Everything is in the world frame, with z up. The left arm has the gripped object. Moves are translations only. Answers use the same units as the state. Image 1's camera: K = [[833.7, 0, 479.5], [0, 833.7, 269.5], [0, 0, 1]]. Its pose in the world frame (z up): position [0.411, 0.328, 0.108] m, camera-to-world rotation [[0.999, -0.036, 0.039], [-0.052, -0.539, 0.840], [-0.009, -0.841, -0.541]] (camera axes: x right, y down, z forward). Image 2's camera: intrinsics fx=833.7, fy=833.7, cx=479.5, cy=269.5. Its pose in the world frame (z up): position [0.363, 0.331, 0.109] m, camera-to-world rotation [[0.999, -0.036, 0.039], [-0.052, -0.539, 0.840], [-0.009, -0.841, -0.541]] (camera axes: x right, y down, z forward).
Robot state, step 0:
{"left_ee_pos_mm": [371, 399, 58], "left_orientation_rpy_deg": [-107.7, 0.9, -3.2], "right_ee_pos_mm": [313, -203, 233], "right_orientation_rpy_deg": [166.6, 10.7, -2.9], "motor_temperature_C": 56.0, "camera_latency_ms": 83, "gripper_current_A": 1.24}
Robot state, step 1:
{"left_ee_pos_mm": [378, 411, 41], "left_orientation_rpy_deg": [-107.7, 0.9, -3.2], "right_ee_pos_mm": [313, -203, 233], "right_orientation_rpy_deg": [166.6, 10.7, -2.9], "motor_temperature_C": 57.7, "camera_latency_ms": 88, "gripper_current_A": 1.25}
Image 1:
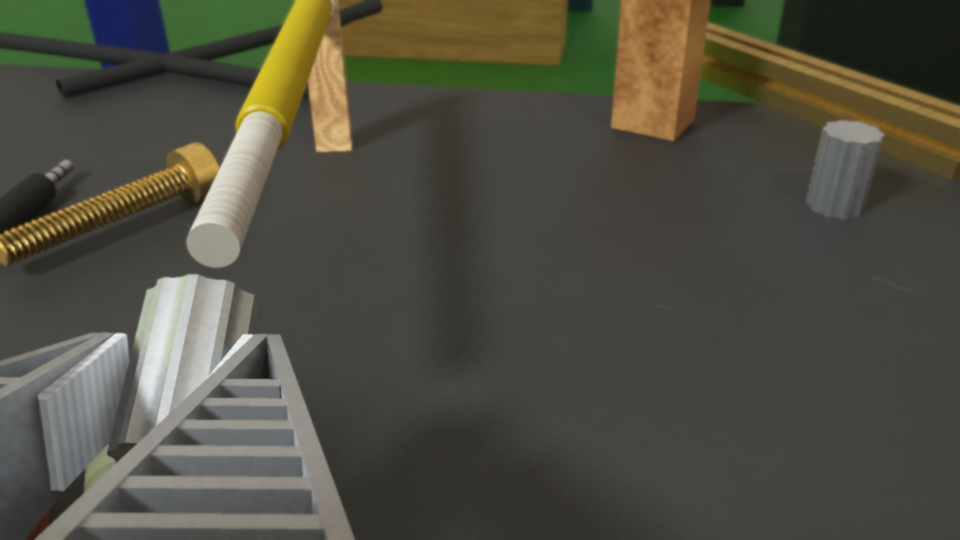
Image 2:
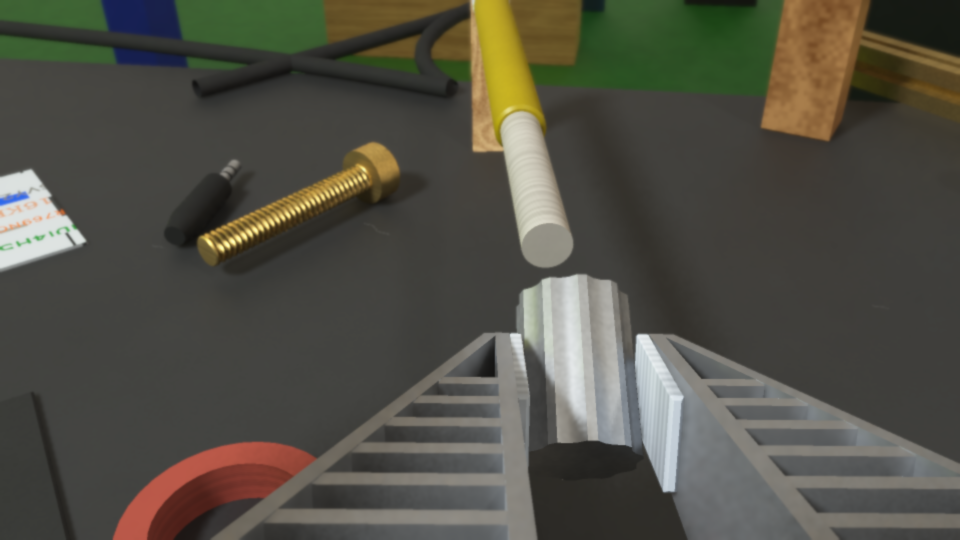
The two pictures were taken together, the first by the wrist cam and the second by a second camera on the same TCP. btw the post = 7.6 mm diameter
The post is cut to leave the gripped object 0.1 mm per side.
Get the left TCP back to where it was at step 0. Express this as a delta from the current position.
[-7, -12, 17]
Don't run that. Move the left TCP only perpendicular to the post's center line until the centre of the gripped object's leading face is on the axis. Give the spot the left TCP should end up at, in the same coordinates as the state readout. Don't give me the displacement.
[376, 411, 42]
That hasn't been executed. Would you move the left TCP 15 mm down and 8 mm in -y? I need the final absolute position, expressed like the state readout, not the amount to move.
[378, 403, 26]
